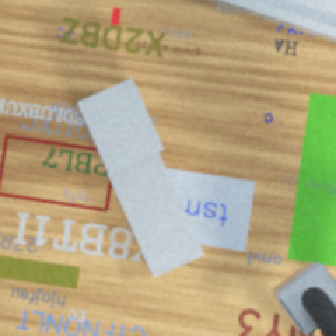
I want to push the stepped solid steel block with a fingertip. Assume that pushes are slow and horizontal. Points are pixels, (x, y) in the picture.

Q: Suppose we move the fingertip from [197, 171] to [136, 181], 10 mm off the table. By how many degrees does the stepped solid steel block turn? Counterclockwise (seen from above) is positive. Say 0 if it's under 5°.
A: -31
